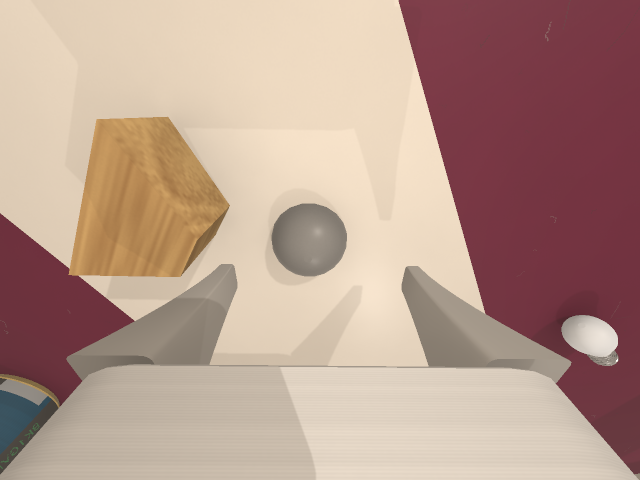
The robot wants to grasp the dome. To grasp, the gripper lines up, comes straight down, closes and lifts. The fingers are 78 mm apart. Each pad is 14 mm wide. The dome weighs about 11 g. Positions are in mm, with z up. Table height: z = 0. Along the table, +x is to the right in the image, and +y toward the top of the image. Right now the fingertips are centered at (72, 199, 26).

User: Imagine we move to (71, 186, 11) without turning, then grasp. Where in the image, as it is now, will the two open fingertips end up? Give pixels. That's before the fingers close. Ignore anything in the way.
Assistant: (246, 278) and (388, 279)

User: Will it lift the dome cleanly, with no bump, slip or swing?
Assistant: No
